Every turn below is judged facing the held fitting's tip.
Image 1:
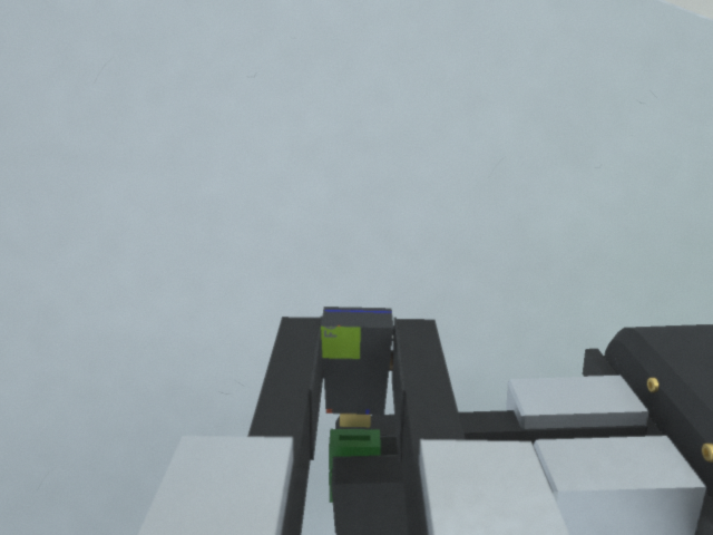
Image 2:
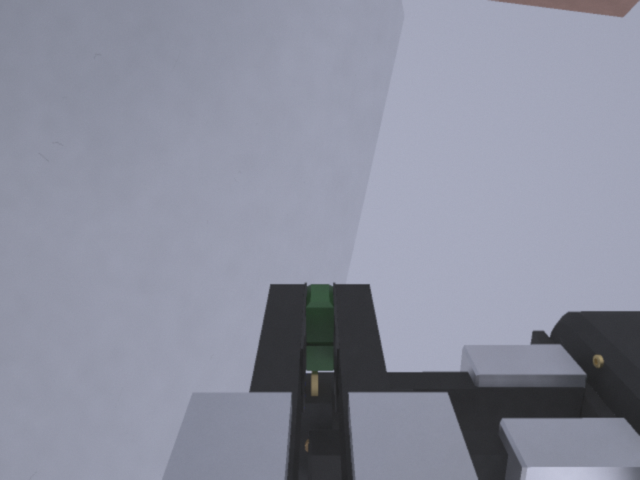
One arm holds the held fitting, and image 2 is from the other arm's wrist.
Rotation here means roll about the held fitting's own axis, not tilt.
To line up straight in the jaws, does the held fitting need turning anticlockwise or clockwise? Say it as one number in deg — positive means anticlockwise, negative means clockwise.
0.0
